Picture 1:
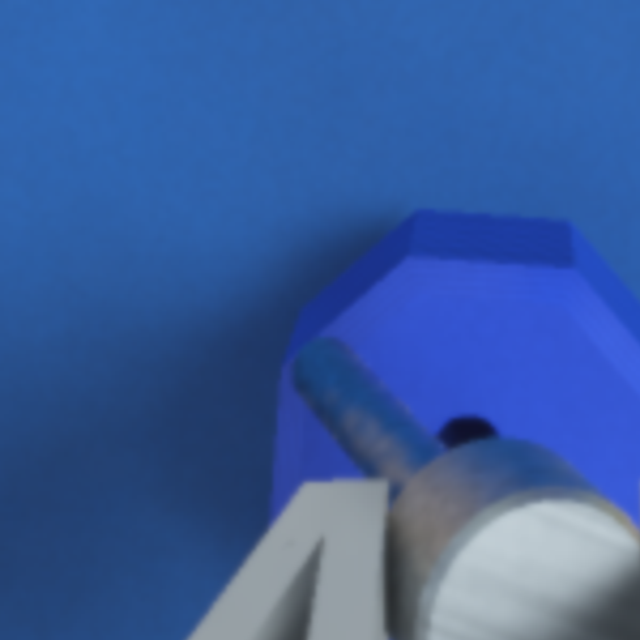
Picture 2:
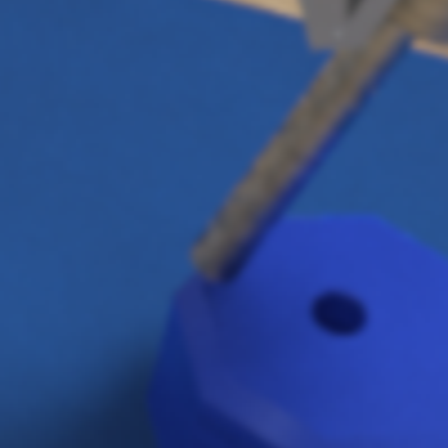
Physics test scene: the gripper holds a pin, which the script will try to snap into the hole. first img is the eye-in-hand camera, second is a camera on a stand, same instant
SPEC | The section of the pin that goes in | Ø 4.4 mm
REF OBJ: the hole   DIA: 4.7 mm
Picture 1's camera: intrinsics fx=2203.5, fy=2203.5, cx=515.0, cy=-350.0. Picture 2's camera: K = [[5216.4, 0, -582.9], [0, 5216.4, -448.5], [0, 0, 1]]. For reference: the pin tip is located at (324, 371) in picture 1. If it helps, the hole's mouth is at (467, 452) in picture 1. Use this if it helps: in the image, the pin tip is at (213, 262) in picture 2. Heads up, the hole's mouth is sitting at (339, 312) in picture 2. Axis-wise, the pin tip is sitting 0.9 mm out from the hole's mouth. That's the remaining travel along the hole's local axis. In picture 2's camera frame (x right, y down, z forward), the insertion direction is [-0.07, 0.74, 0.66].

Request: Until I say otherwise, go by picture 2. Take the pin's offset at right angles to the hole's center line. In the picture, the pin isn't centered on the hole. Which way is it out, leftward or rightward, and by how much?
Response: Leftward, 10.8 mm
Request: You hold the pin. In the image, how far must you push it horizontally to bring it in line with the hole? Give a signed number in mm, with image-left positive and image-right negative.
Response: -10.8 mm
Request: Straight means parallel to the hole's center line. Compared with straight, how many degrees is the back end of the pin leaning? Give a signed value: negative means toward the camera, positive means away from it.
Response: +10°
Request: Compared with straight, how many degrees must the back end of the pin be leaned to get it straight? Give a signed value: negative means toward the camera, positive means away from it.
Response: -10°
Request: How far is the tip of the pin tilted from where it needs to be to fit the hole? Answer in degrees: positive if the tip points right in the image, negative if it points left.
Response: -17°
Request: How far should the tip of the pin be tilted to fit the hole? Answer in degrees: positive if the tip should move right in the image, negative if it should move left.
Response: +17°
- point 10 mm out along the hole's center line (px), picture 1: (464, 509)
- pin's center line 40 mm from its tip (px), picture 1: (535, 613)
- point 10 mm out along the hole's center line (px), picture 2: (362, 231)
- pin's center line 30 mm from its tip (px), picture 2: (397, 16)
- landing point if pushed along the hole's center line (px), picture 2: (211, 269)
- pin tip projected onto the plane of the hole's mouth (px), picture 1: (325, 366)
